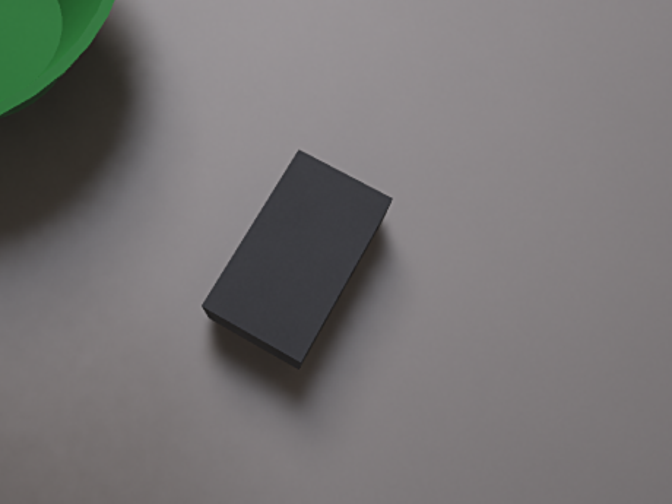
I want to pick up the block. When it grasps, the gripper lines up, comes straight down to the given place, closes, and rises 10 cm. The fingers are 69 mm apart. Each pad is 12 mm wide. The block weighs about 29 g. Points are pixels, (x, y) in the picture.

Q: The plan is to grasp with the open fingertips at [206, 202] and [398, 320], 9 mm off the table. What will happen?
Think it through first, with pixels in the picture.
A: Way in: clear.
The fingers overlap it by 9 mm from their tips.
Width at the pads: 32 mm
Once gripped, the pads press on it head-on.
Weight: about 29 g
Center of mass: [298, 259], 0 mm horizontally from the middle of where it's gripped
The pads can hold that.
Answer: It's held firmly, and lifts cleanly.
